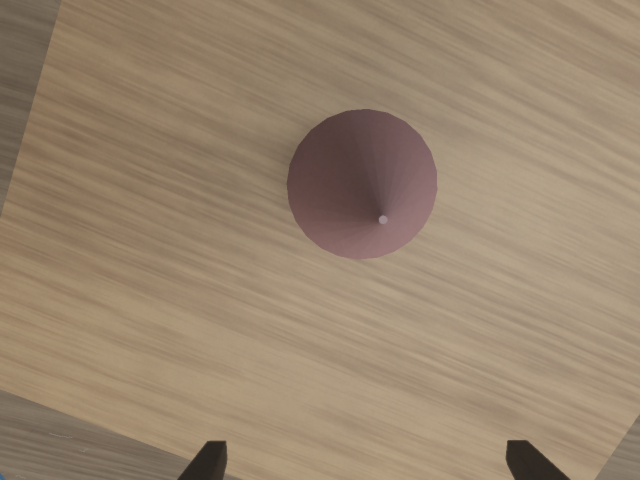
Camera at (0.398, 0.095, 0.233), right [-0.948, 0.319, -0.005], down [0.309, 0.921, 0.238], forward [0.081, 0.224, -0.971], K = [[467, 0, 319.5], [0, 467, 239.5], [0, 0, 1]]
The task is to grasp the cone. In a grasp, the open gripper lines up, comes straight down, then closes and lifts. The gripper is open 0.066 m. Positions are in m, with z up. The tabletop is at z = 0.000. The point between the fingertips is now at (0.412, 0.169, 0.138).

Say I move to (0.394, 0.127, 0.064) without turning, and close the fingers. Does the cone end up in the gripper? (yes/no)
yes

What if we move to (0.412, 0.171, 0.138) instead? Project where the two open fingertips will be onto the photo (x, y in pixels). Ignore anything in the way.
(230, 457) and (508, 456)

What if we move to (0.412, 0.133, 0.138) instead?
(168, 317) and (469, 316)

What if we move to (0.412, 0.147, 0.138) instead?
(192, 371) and (484, 370)
